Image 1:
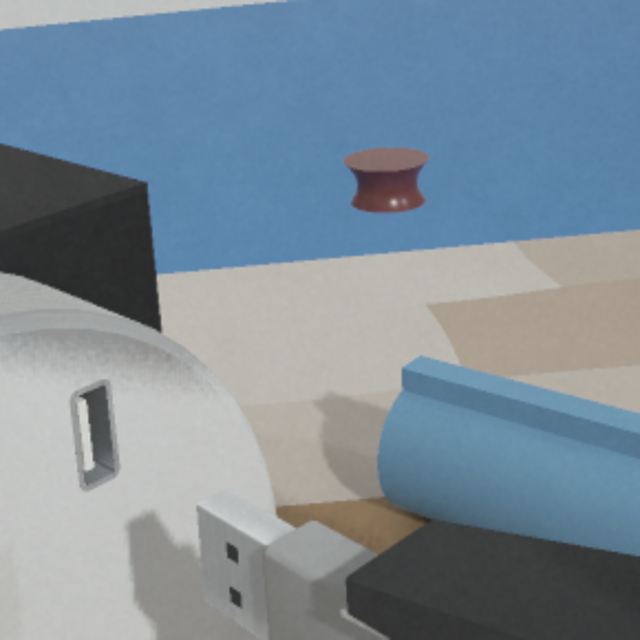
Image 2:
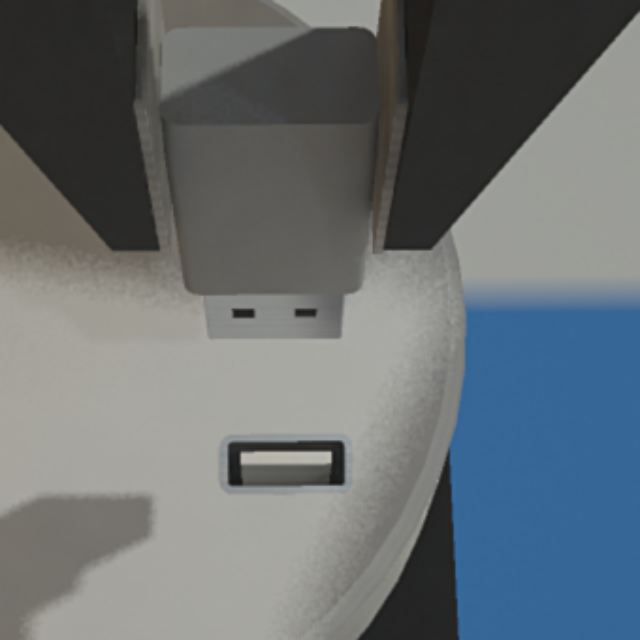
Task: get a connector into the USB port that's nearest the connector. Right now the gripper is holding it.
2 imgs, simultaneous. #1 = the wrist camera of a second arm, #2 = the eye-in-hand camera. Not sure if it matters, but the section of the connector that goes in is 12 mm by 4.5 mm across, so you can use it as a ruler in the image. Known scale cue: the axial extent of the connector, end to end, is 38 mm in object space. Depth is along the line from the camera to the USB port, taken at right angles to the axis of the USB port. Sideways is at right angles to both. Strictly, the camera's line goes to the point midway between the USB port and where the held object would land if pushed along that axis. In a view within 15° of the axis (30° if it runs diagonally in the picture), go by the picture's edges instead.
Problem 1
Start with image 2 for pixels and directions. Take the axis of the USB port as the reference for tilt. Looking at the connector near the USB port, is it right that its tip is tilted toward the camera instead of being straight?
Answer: Yes

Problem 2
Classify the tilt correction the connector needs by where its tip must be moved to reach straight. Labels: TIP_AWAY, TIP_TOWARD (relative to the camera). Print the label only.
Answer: TIP_AWAY

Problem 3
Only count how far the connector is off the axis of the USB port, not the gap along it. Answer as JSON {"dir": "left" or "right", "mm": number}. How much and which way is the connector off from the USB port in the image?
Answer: {"dir": "left", "mm": 1}

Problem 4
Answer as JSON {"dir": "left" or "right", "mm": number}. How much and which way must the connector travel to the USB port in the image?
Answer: {"dir": "right", "mm": 1}

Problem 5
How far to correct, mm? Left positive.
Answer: -1 mm

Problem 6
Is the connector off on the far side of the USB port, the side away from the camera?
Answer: Yes
